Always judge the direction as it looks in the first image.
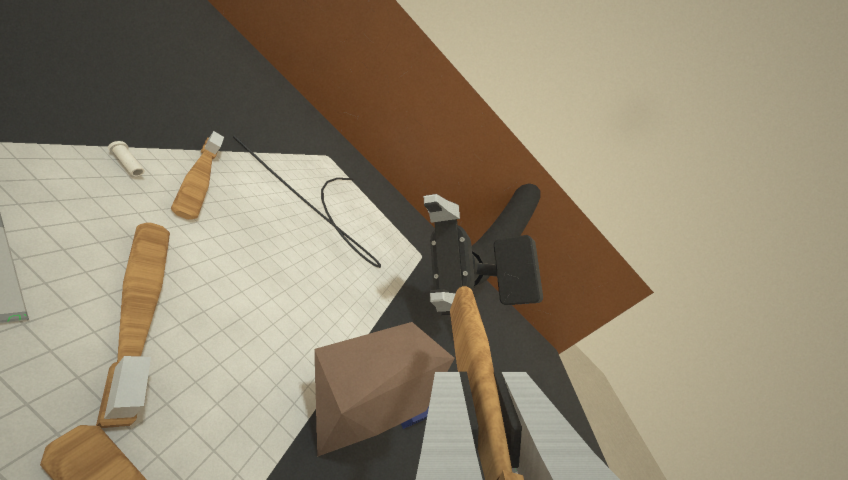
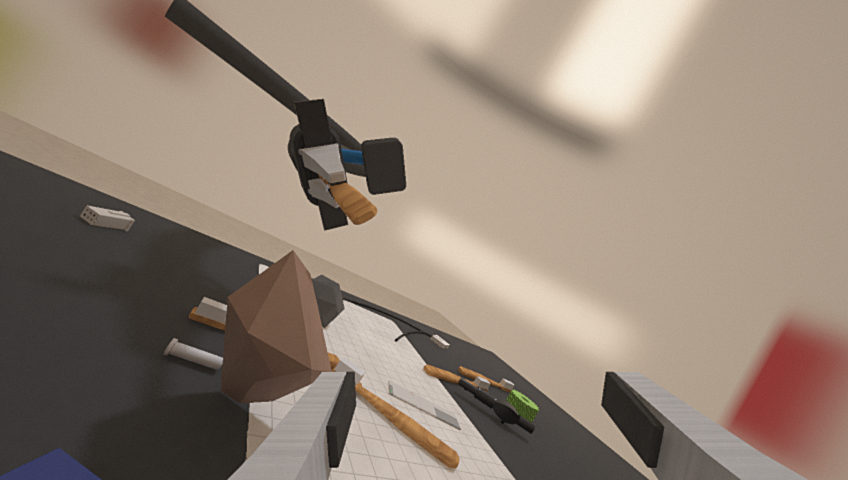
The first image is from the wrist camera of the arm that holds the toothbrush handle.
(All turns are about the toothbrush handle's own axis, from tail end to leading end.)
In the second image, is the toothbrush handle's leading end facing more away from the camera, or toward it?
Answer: toward
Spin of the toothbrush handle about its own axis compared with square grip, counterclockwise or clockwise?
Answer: clockwise
